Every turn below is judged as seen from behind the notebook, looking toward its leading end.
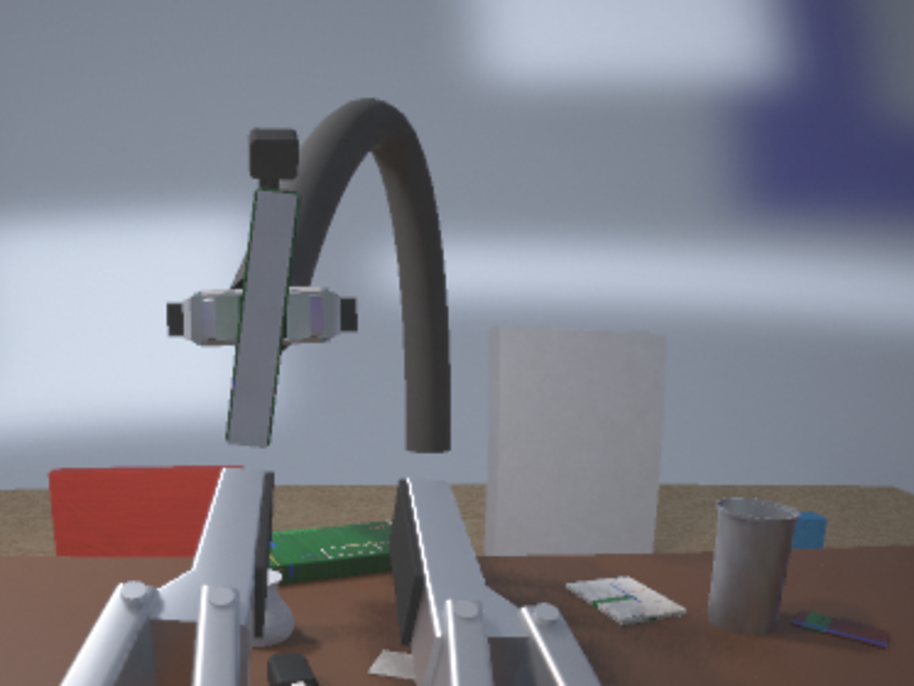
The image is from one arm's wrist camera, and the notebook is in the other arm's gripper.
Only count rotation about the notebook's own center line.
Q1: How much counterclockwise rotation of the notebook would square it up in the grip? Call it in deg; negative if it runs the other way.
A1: -8.5
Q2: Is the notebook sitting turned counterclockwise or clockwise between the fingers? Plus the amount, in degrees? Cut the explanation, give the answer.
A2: counterclockwise, 8.5 degrees
